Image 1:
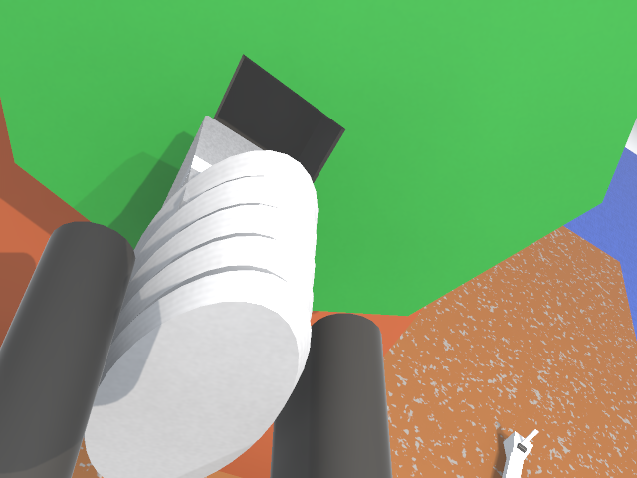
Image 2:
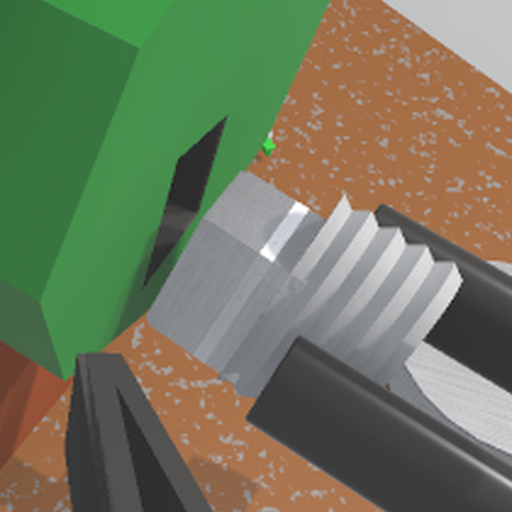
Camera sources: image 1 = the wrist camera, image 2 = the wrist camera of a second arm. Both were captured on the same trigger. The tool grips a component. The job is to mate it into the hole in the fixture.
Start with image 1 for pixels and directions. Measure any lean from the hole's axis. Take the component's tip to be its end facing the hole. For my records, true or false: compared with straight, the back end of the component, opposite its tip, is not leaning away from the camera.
False
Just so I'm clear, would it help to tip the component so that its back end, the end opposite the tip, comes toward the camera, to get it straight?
Yes
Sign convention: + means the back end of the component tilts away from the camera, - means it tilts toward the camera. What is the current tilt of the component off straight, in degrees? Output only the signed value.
+9
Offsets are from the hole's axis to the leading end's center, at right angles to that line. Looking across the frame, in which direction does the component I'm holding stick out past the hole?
To the left.
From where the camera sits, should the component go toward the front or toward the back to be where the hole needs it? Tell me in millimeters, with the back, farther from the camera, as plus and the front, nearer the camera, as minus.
-5 mm
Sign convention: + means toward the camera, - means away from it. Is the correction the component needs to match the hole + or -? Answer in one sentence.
The correction is +.
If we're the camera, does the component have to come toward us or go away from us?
toward us
